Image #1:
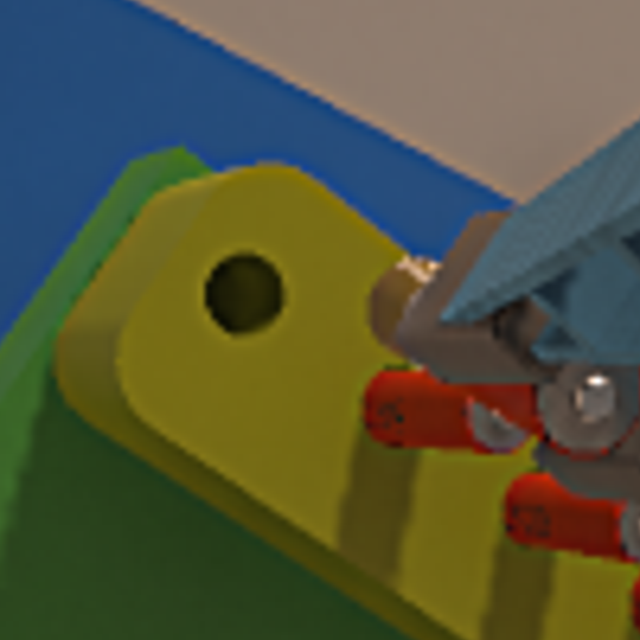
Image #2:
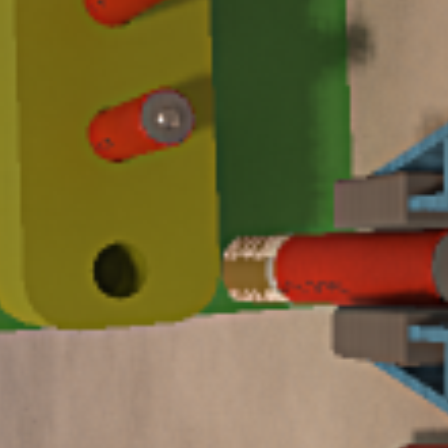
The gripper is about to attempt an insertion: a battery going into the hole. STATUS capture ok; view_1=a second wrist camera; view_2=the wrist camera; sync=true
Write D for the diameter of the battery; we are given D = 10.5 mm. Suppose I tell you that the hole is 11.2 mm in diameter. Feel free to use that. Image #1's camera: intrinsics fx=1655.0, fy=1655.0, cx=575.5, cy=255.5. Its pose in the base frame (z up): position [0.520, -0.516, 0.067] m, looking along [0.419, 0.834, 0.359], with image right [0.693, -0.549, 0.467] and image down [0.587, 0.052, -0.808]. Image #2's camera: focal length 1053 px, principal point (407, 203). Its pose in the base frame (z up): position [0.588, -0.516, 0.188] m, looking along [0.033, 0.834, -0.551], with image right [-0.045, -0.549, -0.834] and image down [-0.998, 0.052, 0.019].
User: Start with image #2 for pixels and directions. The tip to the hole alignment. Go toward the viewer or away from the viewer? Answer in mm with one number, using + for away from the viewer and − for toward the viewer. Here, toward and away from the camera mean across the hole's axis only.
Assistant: -3.6
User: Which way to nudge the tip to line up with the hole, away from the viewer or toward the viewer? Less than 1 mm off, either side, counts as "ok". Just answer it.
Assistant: Toward
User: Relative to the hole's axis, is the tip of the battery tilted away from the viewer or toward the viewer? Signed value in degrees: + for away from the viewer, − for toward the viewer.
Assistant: -14
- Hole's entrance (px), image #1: (245, 294)
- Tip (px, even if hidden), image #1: (413, 307)
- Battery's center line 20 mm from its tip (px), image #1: (483, 341)
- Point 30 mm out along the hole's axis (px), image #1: (343, 286)
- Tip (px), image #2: (246, 269)
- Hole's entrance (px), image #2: (120, 270)
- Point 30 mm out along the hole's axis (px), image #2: (176, 270)
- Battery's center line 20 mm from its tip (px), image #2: (332, 268)
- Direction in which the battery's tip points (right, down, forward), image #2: [-0.73, 0.05, 0.68]
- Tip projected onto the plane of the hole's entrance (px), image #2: (138, 269)
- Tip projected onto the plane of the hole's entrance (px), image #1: (230, 317)
